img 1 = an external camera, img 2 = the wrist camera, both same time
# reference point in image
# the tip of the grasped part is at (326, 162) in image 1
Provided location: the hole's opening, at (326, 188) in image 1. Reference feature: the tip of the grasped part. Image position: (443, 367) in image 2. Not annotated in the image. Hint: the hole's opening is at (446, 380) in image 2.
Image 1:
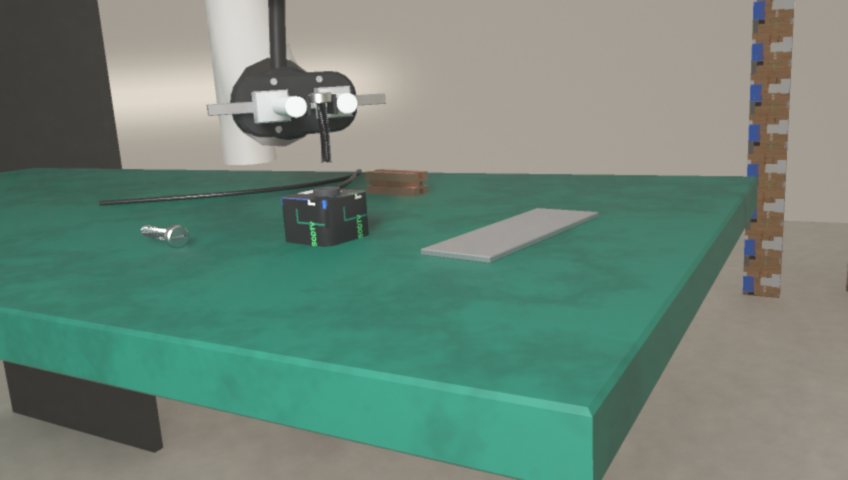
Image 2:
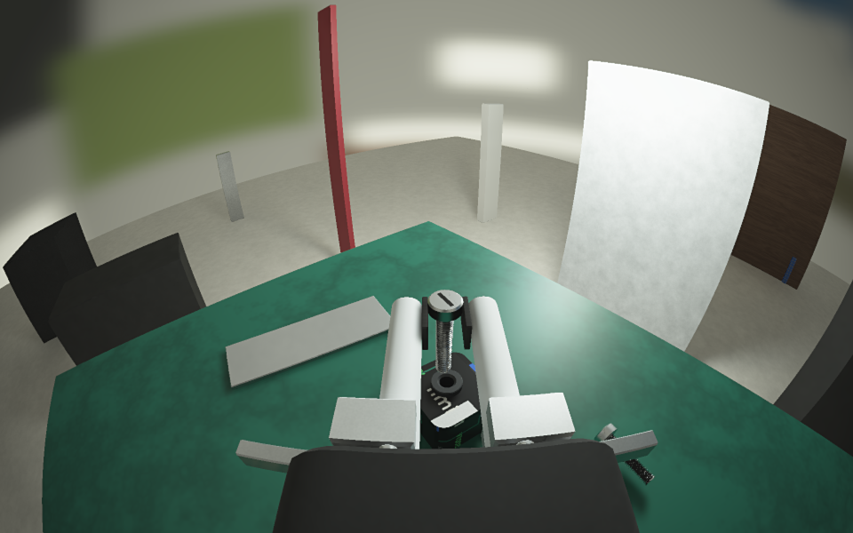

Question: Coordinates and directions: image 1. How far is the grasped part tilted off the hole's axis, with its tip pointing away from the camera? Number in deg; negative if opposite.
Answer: -2
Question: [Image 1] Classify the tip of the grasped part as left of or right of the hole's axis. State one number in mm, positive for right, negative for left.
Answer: 1
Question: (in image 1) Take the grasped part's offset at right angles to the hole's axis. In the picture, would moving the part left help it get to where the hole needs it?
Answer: Yes
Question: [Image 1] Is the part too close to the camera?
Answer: No.
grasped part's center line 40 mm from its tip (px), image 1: (320, 101)
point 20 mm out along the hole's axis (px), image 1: (323, 157)
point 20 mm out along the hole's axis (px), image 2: (447, 356)
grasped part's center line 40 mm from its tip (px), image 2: (445, 309)
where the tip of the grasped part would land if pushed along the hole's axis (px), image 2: (442, 387)
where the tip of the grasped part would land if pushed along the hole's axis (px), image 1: (328, 187)
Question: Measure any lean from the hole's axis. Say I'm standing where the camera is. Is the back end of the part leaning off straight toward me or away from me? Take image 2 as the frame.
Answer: Toward
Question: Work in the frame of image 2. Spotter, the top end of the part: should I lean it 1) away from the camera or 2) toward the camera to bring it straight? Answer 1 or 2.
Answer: 1
